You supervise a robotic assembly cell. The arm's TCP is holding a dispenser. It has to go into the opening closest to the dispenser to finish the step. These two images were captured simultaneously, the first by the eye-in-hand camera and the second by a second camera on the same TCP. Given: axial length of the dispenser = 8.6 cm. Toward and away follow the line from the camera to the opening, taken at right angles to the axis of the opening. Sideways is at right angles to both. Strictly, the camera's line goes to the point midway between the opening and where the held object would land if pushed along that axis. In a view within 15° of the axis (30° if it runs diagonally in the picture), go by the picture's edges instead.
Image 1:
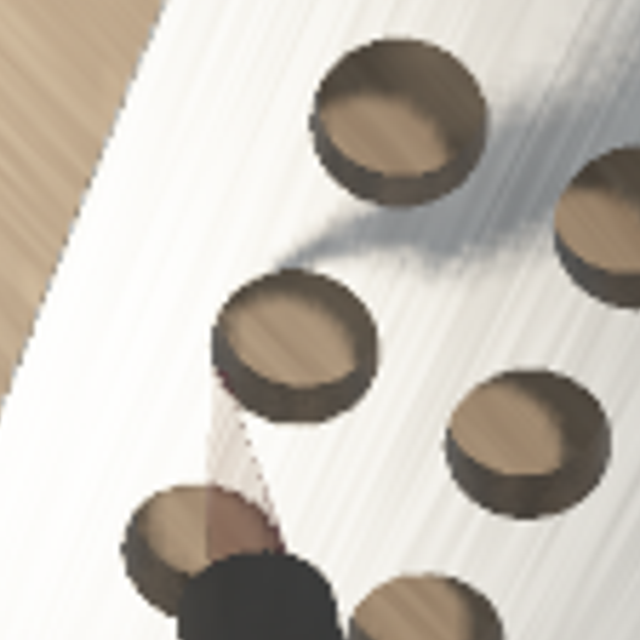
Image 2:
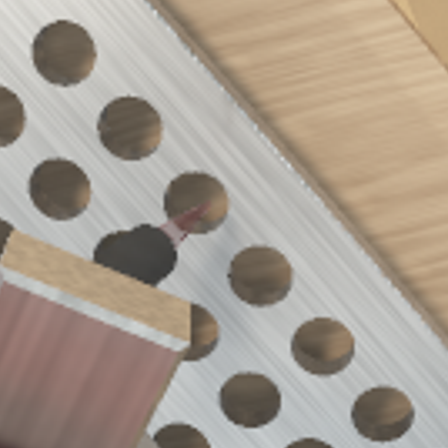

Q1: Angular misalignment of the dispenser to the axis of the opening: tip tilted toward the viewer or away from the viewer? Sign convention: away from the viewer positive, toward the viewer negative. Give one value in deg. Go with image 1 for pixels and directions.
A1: -10.6

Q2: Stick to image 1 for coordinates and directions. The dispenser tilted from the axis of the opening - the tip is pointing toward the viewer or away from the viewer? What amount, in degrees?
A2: toward, 10.6 degrees

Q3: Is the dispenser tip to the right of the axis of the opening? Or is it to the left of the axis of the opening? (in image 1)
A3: left

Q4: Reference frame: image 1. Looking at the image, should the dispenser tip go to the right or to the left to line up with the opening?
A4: right

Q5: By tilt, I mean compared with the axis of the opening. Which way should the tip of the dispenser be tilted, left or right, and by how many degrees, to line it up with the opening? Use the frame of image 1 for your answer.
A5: Right, 13.1 degrees

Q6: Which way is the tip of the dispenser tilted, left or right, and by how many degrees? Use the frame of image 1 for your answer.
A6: Left, 13.1 degrees
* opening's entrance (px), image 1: (294, 349)
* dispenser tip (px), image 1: (219, 375)
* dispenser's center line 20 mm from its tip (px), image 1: (254, 599)
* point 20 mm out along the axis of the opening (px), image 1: (270, 489)
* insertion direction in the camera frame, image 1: [0.00, -0.41, 0.91]
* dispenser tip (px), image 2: (209, 203)
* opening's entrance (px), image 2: (196, 203)
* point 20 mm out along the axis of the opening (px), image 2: (176, 241)
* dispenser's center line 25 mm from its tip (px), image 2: (137, 262)
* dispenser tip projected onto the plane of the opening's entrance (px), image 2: (216, 188)
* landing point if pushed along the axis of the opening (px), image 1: (233, 320)
